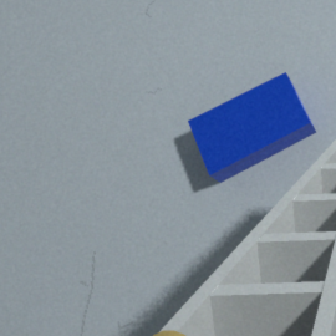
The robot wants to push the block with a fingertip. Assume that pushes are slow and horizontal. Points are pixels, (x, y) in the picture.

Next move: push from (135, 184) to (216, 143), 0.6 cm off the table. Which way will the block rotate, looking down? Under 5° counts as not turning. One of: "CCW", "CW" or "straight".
straight
